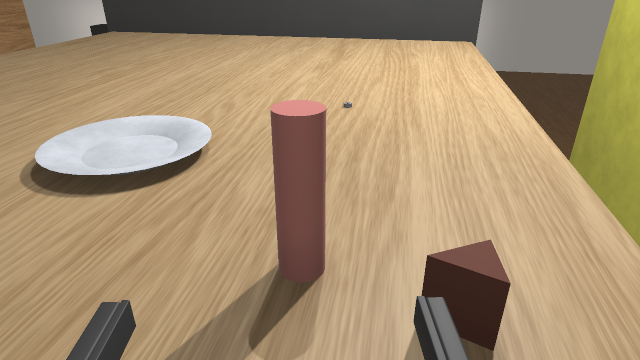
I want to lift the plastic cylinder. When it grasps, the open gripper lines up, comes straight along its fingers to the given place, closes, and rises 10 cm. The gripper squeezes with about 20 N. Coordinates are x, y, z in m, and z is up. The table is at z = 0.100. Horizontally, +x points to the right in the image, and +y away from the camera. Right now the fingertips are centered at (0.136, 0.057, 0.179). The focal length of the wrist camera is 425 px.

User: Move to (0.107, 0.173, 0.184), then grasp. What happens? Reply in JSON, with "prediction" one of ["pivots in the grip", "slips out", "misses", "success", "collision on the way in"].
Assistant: {"prediction": "collision on the way in"}
